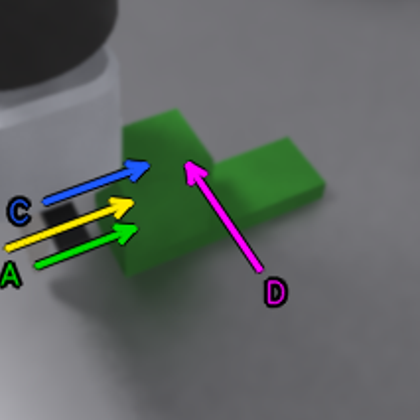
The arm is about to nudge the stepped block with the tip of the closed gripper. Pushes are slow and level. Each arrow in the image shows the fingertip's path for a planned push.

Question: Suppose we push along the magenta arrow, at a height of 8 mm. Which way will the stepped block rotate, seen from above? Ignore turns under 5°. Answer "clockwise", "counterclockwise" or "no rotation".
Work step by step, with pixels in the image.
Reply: The push goes from [259, 269] to [188, 165].
In the image, it goes mostly up.
The center of mass is at [175, 192]. Projected to the push's height, it's at [174, 214].
The push's line passes right of the center of mass.
Pushing up, right of the center of mass, turns it counterclockwise.
Answer: counterclockwise
